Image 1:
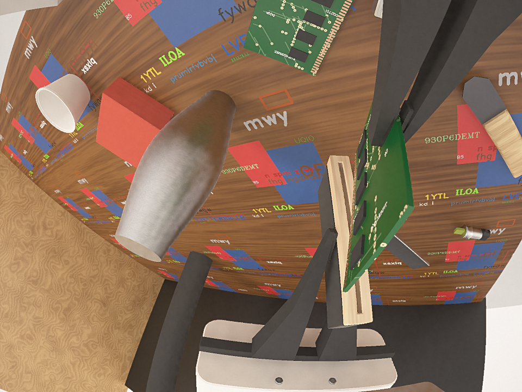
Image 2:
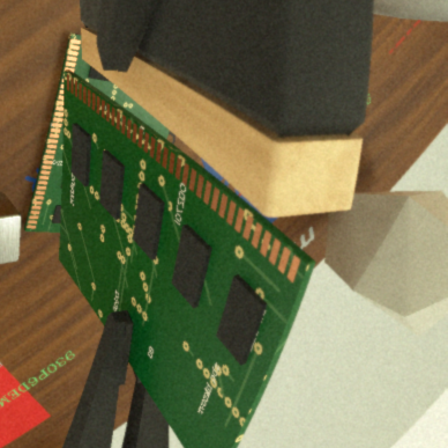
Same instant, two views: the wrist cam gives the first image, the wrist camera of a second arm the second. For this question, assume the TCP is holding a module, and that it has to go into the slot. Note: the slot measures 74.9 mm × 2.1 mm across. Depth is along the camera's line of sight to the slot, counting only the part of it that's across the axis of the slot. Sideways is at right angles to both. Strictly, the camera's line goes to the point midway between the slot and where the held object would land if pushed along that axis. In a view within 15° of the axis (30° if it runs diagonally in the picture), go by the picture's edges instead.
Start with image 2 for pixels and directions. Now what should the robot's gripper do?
Swing the module's rear end 3.1° to the right and 7.6° toward the viewer, pivoting on its leading end. Roll it 14.9° anticlockwise, as seen from its rear end. Shift the module 1.3 mm to the right and 5.1 mm toward the viewer. Then slide it straight in.
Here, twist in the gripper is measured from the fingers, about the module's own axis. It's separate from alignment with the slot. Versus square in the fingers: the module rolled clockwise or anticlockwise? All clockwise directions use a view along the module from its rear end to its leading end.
Clockwise
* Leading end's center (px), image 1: (353, 211)
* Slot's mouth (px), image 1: (351, 229)
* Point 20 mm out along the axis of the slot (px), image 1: (366, 208)
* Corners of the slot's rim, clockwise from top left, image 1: (338, 163), (342, 163), (362, 310), (357, 310)
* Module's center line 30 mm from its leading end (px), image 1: (375, 161)
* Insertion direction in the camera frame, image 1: [-0.02, 0.51, 0.86]
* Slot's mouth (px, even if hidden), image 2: (168, 101)
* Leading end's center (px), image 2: (160, 136)
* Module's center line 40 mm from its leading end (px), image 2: (134, 314)
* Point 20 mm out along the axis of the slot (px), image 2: (162, 218)
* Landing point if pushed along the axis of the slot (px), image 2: (161, 94)
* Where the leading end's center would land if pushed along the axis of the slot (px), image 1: (348, 218)
